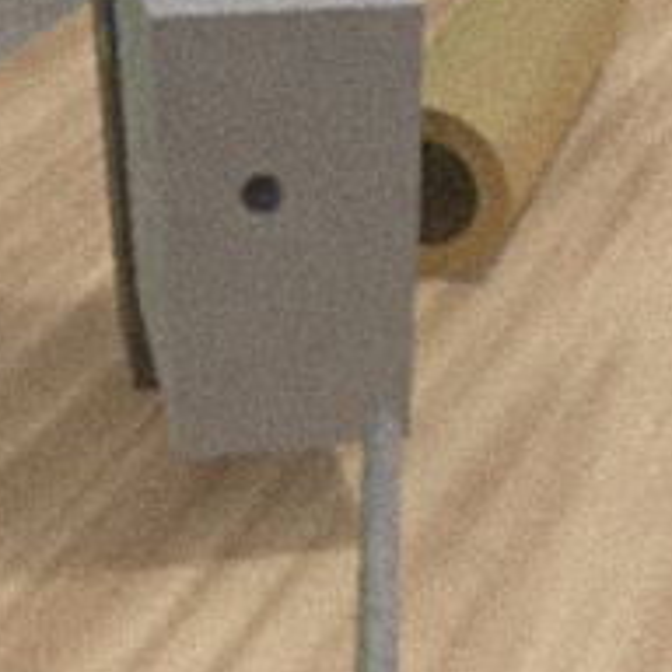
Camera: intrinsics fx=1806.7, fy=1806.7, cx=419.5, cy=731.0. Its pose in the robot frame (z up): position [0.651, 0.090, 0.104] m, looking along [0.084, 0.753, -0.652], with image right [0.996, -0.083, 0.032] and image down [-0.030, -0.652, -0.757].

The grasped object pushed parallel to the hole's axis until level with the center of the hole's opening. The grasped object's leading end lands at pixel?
[310, 227]
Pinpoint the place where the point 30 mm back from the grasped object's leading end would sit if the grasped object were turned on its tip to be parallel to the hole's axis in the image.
[482, 646]
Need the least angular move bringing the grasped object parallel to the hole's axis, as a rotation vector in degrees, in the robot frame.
[-1, 0, 13]
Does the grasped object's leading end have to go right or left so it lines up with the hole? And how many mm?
left, 2.9 mm
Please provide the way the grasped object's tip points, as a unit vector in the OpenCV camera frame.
[0.00, -0.66, 0.75]
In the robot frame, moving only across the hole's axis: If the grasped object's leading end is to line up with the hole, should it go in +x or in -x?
-x
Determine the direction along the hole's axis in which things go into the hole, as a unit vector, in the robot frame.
[-0.14, 0.99, 0.00]
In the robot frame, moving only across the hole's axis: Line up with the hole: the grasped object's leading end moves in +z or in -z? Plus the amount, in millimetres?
+z, 3.1 mm
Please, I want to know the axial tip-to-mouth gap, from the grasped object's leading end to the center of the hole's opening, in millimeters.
30.2 mm
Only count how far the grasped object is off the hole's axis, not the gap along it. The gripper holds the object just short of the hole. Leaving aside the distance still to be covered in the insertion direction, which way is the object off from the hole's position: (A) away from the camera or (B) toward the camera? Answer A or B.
A
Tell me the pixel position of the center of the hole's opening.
[262, 196]
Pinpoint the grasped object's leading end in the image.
[382, 403]
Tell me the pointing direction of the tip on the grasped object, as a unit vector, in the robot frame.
[0.08, 1.00, 0.01]
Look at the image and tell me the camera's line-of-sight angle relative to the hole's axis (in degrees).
25.7°
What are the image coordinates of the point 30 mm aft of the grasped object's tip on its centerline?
[376, 656]
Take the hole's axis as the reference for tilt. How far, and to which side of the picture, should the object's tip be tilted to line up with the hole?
12.2° to the left
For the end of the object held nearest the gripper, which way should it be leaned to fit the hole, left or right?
right
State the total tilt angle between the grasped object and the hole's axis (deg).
12.7°
